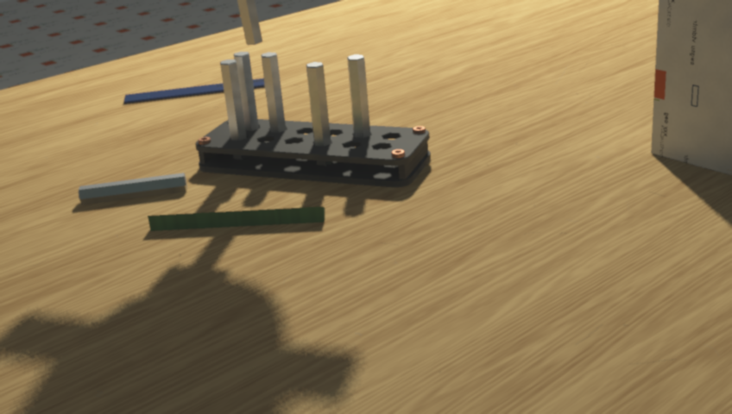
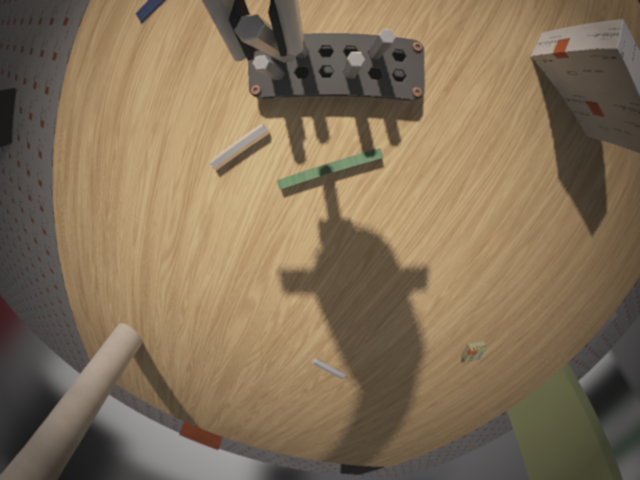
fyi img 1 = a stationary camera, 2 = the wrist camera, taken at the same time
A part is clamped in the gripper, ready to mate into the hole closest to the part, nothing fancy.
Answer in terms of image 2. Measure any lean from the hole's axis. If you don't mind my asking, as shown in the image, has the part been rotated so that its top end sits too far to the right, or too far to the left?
Its top end sits 3° too far to the left.
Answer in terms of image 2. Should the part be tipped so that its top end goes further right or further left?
right
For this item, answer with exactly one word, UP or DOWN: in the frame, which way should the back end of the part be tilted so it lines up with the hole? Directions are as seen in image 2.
UP
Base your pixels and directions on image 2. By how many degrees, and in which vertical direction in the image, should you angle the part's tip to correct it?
4° down
